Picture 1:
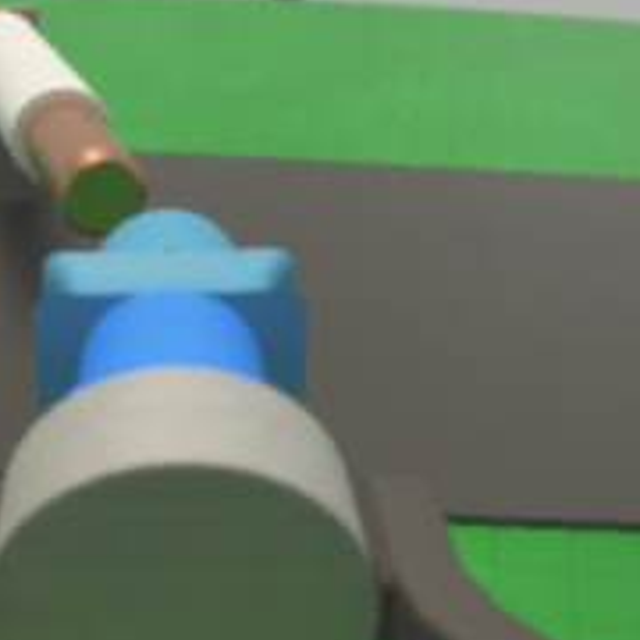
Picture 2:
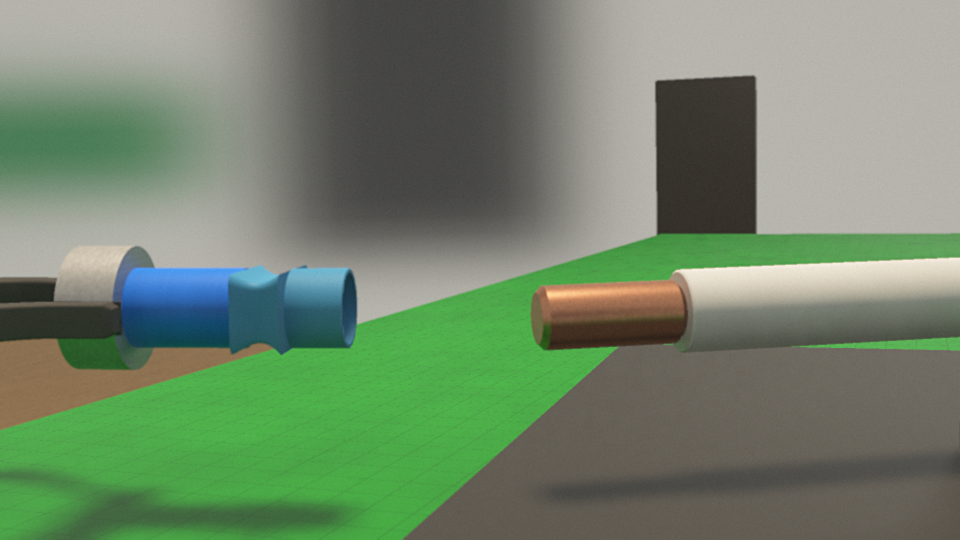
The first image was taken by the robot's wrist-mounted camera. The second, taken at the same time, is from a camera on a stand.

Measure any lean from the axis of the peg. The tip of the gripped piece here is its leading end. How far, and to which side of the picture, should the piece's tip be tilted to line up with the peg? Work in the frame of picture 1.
16° to the left
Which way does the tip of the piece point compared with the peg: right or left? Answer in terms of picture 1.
Right
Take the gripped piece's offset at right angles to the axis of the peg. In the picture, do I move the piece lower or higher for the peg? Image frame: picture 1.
Move it lower in the picture.
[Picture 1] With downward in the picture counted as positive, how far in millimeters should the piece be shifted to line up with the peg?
+5.5 mm
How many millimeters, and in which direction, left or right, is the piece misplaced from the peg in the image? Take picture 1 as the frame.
2.7 mm, left
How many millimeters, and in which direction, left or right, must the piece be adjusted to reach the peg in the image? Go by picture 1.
2.7 mm, right
